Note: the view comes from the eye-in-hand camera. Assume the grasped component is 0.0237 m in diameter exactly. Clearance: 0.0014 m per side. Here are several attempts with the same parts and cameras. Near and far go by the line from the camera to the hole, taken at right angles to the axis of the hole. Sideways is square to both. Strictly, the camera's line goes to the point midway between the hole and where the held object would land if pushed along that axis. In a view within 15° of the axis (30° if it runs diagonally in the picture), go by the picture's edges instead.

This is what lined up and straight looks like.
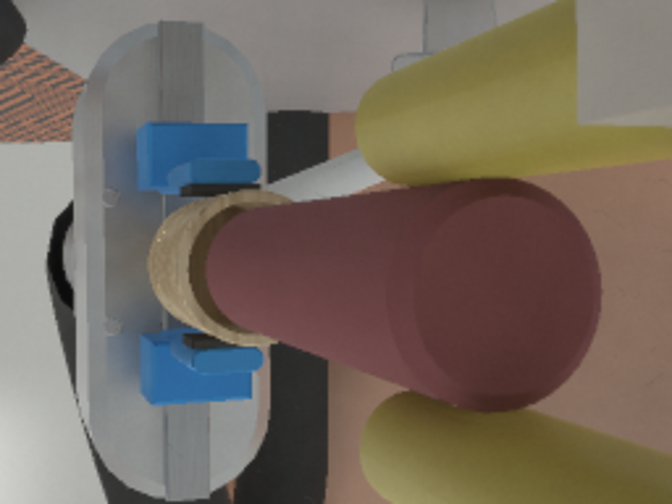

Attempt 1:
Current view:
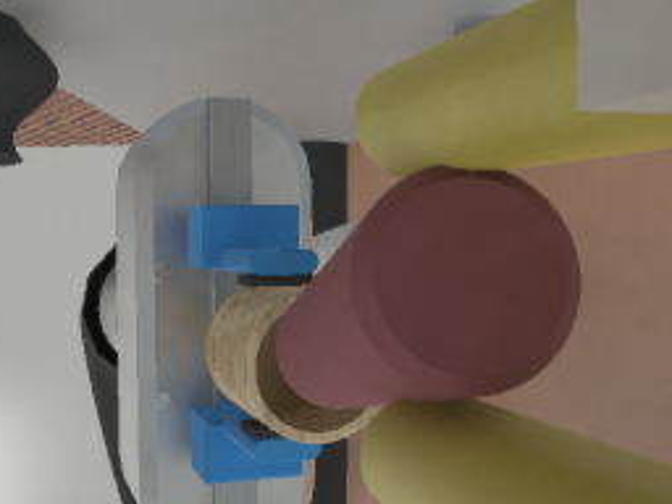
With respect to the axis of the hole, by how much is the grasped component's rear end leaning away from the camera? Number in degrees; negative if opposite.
-11.6
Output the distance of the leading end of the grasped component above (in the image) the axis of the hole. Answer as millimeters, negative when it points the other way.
4.8

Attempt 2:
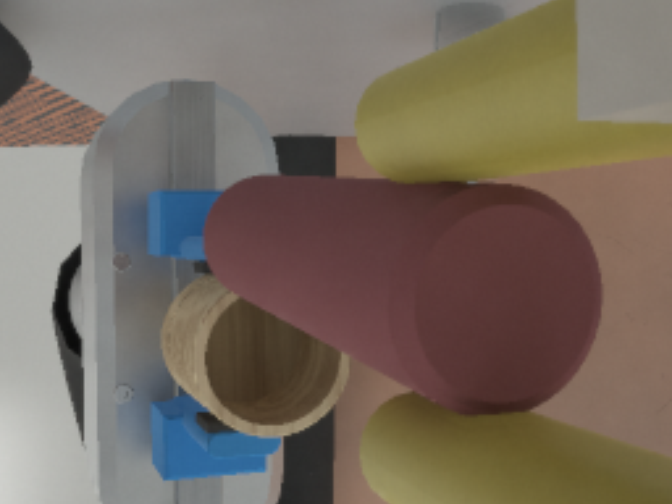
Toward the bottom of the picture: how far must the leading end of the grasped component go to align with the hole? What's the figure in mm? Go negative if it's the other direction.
22.7
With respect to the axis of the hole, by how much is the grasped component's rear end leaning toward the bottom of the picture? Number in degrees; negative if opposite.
3.7
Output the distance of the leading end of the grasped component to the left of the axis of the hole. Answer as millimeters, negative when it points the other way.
2.5

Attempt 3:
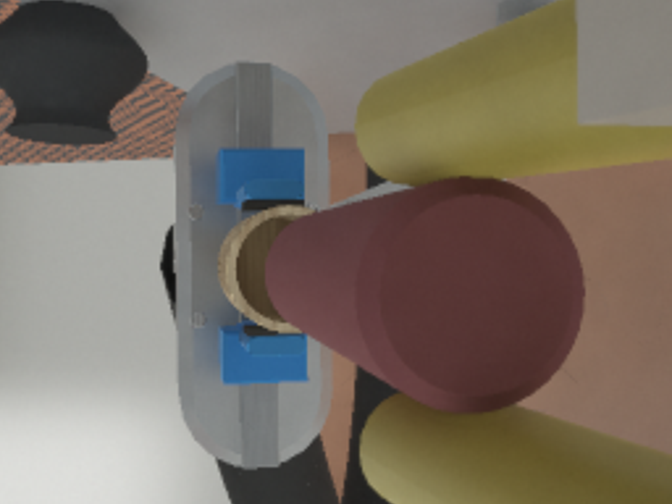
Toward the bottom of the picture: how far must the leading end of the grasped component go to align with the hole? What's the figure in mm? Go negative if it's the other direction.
0.0
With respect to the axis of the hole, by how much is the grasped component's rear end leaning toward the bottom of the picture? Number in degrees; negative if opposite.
0.0
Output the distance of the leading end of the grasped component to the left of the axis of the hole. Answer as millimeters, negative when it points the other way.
-0.4

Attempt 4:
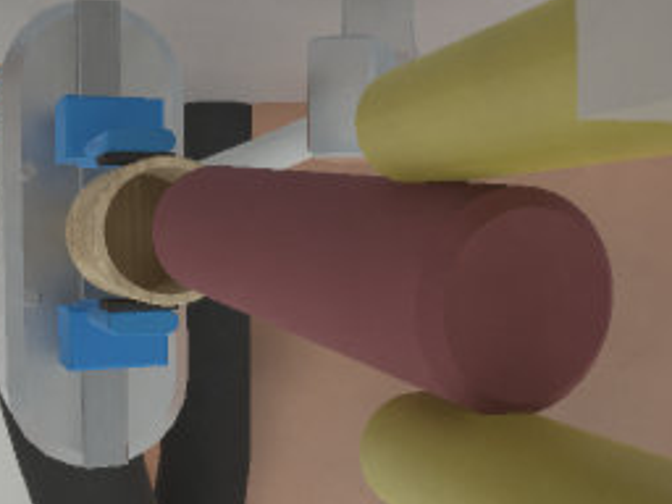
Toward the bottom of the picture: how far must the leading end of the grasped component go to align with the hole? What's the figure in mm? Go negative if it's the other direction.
0.0
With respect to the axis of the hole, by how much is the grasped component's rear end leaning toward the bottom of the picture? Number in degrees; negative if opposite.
4.7
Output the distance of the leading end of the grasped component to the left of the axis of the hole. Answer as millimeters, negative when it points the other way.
-2.5
